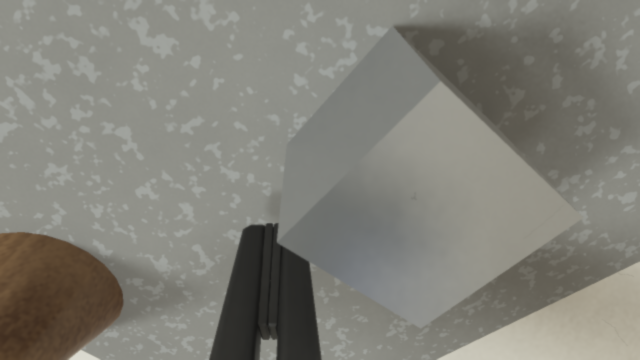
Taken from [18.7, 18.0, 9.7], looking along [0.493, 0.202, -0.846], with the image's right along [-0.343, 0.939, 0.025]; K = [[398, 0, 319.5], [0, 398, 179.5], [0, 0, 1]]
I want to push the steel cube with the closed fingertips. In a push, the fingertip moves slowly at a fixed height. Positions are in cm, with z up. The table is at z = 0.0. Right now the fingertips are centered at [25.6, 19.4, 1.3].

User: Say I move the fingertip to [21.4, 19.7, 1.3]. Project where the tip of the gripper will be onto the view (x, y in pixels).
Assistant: [341, 97]

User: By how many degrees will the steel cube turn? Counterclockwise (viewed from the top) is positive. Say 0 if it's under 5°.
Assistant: -48

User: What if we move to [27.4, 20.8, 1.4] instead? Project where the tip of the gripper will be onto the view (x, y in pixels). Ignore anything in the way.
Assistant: [301, 291]
